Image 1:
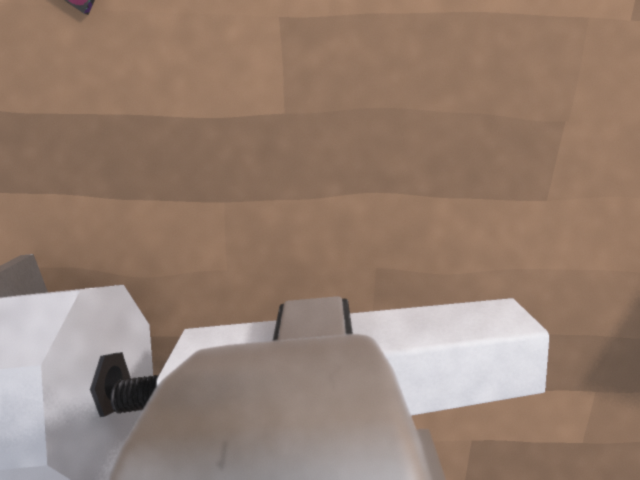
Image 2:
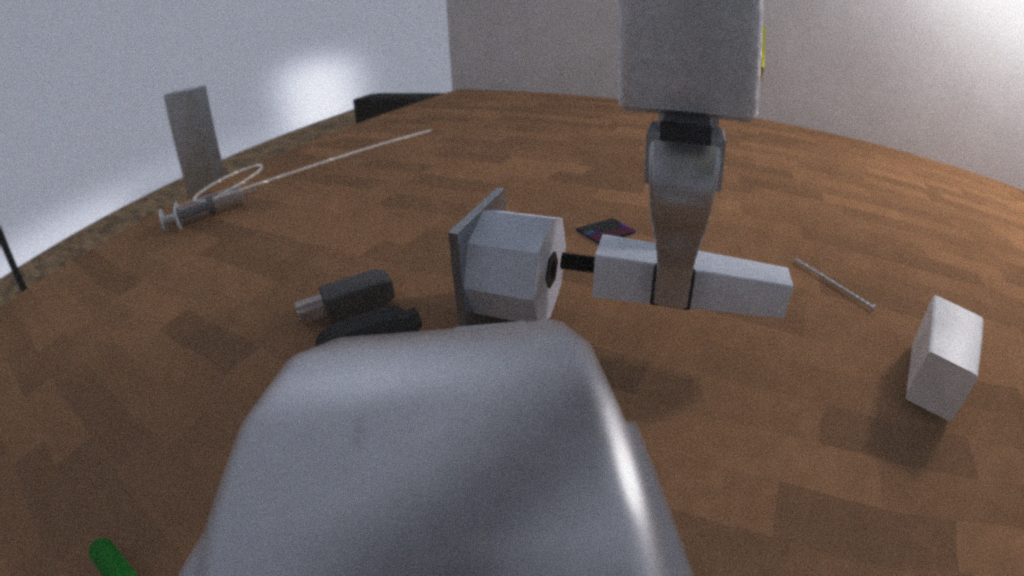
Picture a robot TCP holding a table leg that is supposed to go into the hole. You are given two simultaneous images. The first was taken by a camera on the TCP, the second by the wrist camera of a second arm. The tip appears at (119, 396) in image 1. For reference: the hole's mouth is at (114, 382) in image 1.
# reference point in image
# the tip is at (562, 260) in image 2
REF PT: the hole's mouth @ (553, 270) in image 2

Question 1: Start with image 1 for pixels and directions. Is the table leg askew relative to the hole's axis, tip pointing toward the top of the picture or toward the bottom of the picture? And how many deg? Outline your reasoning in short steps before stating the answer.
Tip at (119, 396)
50 mm back along its center line: (322, 369)
If it were straight, that would be at (323, 376)
The difference has a component of 6.4 px toward the top of the picture
At about 4.37 px/mm, that's 6.4 / 4.37 = 1.5 mm
Its rear end leans asin(1.5 / 50) = 2° that way, so its tip points toward the bottom of the picture
Final answer: Down, 2 degrees
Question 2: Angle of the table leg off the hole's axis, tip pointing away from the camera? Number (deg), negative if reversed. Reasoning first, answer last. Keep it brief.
If it were straight, the table leg would be seen about 62° from end-on
It's seen about 60° from end-on
Its rear end leans 62 - 60 = 2° nearer to the camera, so its tip points further from the camera
Final answer: 2
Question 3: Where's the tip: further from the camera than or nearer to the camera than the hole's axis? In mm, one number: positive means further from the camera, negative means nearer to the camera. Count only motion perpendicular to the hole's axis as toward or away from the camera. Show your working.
Image 1: tip at (119, 396), hole at (114, 382)
Image 2: tip at (562, 260), hole at (553, 270)
Let g be the gap along the axis, d the offset away from image 1's camera, and s the offset downward in image 1
s ≈ 3.4 mm
In image 1 it looks 1.4 mm out along the axis: 0.87 g + 0.49 d - 0.01 s = 1.4
In image 2 it looks -4.8 mm across the axis (down is positive): 0.99 d - 0.12 s = -4.8
Solving: g = 4.1 mm, d = -4.4 mm
Final answer: -4.4
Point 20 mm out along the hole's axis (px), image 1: (191, 374)
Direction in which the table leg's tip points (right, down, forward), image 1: [-0.99, 0.14, 0.02]
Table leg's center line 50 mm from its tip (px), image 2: (675, 276)
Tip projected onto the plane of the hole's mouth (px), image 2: (553, 259)
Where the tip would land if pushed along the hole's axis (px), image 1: (103, 397)
